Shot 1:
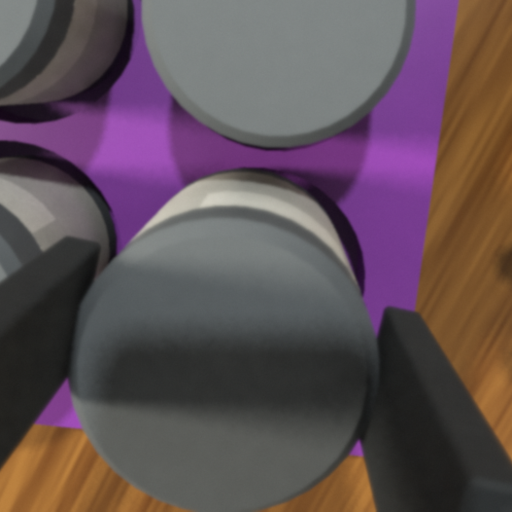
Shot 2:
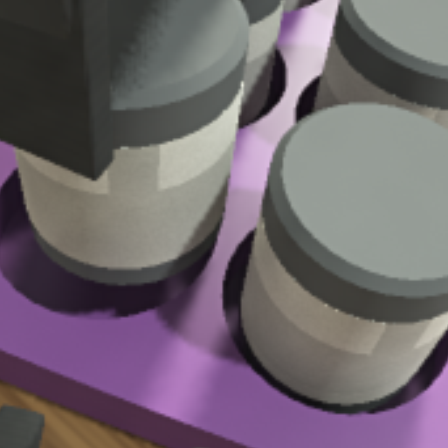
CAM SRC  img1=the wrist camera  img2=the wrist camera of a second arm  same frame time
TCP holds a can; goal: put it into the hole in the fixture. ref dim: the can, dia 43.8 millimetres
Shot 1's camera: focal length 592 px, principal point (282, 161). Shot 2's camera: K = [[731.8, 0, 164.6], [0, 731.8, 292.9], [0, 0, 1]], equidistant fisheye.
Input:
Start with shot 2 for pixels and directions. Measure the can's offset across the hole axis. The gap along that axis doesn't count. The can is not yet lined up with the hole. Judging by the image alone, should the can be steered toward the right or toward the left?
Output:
Toward the left
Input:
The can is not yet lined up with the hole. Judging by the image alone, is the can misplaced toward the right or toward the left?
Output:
Toward the right
